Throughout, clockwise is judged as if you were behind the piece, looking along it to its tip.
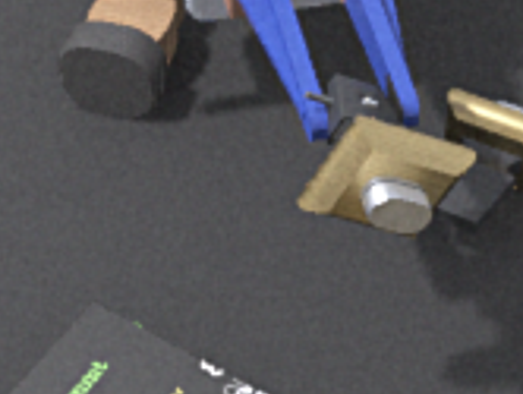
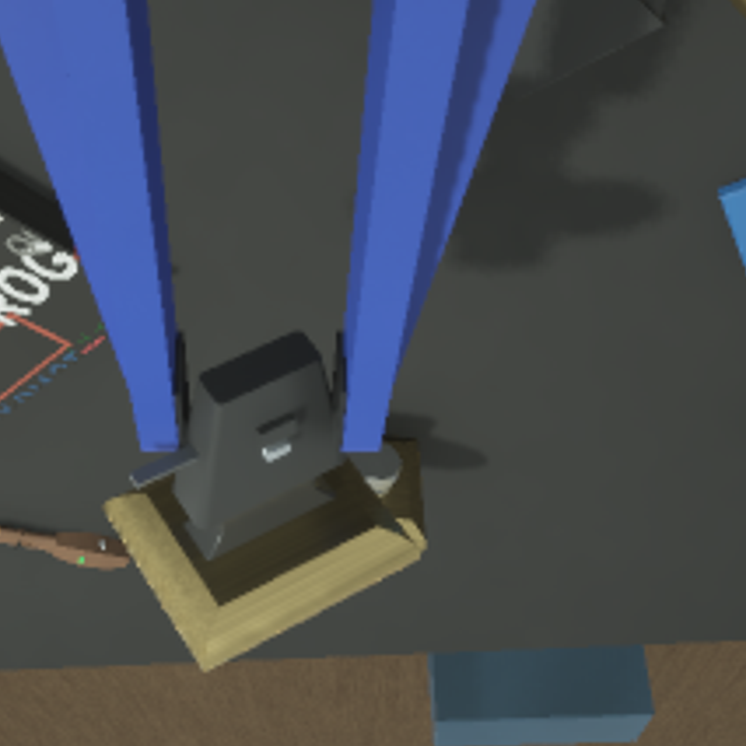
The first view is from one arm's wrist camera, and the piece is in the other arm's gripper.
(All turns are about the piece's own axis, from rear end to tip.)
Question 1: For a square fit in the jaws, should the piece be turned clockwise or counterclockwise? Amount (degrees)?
clockwise, 30°
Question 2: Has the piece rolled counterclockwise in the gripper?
yes
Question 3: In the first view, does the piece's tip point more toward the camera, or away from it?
toward
